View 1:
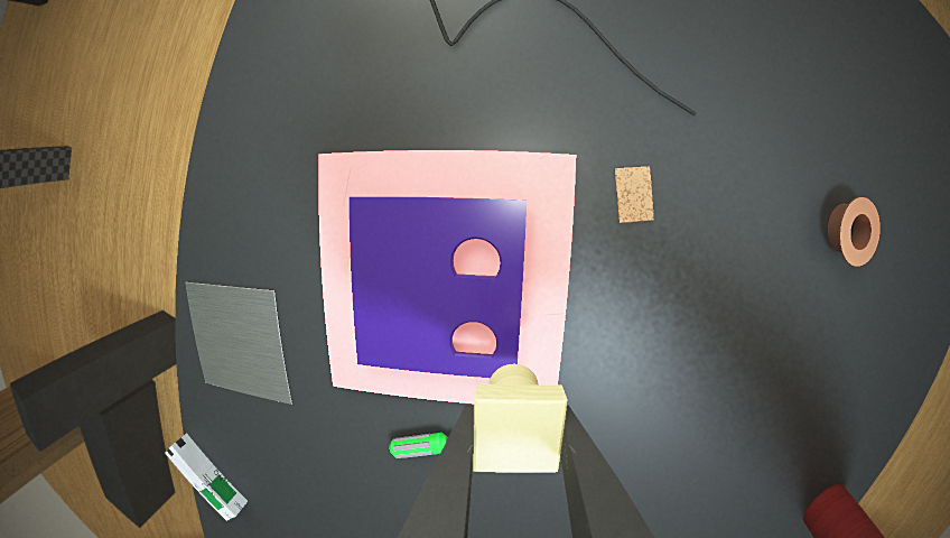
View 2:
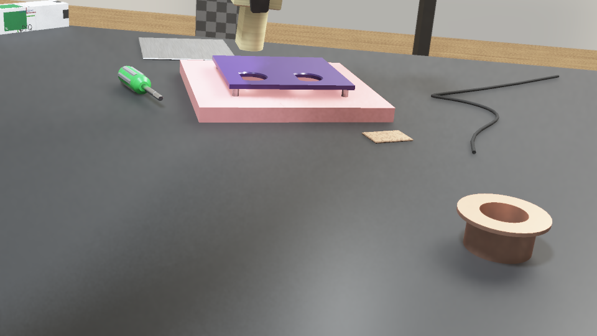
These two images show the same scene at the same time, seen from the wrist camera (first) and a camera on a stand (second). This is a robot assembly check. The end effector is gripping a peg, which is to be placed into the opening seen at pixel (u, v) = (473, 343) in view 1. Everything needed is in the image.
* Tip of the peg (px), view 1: (513, 386)
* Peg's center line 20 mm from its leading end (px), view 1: (515, 407)
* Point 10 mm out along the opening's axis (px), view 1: (471, 351)
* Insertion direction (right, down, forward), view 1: [0.11, -0.23, 0.97]
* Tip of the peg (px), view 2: (246, 46)
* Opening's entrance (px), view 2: (250, 76)
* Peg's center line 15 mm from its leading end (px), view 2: (249, 25)
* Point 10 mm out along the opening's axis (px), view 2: (251, 63)
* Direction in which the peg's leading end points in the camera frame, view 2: [-0.16, 0.90, 0.40]
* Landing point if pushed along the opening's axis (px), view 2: (244, 83)
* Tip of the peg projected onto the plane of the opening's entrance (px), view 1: (515, 361)
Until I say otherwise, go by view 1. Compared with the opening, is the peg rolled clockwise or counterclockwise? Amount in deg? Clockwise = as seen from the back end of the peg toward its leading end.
1° counterclockwise
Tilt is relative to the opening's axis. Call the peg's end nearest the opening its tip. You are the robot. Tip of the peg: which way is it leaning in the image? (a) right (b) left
b
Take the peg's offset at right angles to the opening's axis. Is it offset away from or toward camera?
Away
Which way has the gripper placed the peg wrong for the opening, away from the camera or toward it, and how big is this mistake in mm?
Away from the camera, 6 mm.
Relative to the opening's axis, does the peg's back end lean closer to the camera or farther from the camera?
Closer
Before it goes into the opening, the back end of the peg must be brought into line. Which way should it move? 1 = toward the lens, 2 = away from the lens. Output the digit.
2
